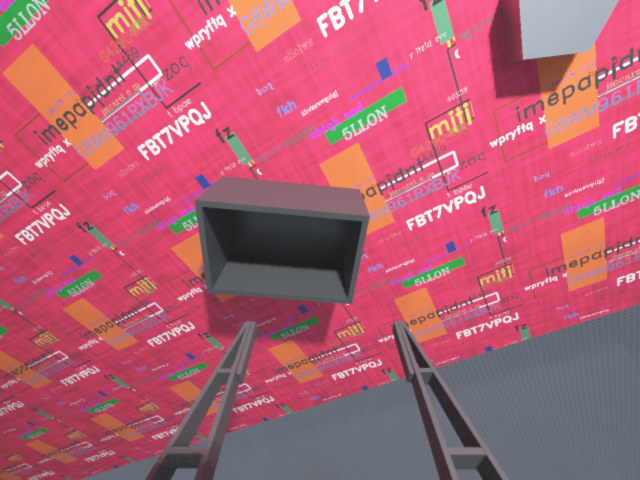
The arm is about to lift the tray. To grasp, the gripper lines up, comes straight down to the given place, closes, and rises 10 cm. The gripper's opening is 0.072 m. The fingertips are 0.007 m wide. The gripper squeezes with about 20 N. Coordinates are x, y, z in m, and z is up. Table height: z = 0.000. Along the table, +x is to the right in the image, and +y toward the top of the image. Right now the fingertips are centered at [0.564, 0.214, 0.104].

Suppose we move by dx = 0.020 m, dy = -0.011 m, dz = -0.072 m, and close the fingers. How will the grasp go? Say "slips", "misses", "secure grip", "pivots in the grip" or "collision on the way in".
secure grip

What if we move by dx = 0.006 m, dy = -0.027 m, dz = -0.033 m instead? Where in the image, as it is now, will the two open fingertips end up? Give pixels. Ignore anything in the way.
[280, 317] and [385, 316]

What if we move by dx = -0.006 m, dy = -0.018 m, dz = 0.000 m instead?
[250, 349] and [378, 348]

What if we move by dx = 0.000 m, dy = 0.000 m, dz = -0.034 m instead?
[268, 285] and [380, 284]

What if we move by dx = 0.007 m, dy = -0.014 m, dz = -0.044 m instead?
[282, 292] and [384, 291]
